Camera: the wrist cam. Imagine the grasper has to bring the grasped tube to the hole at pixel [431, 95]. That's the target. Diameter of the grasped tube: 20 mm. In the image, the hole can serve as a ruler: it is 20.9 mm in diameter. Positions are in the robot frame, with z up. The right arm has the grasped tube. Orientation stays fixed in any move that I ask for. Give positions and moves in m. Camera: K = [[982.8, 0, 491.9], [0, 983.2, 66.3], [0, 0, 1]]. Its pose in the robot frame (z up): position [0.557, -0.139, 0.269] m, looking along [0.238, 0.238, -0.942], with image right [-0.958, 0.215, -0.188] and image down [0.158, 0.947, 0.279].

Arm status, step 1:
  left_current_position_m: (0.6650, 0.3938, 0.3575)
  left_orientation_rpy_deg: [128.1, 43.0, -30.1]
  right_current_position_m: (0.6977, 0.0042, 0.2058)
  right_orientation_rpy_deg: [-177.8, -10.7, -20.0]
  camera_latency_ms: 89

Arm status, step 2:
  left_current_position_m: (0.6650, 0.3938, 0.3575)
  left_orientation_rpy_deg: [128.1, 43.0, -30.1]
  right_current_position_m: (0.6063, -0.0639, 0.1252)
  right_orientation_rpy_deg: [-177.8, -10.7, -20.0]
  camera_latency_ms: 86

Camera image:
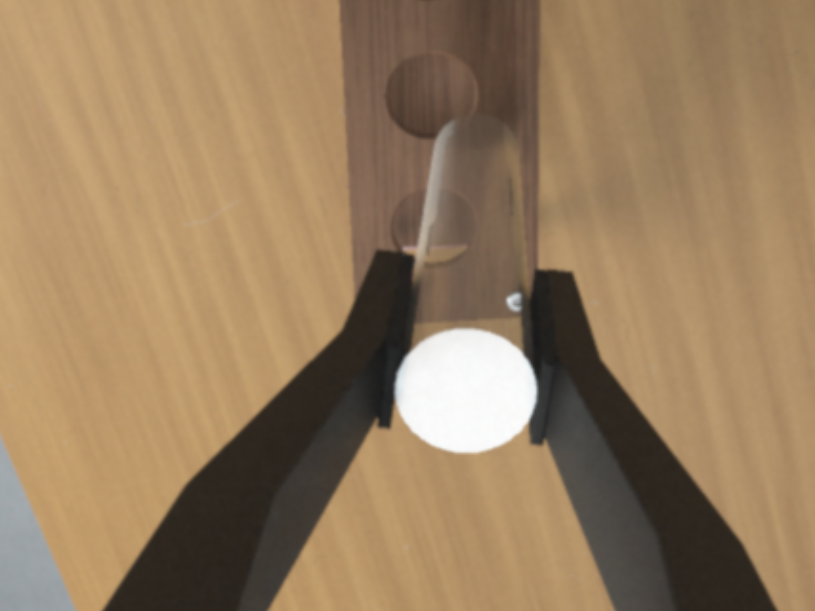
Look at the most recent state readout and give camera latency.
86 ms

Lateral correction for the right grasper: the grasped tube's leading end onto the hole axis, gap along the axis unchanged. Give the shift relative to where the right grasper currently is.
(0.0069, -0.0133, 0.0028)

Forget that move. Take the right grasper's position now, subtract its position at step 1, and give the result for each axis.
(-0.0914, -0.0681, -0.0806)
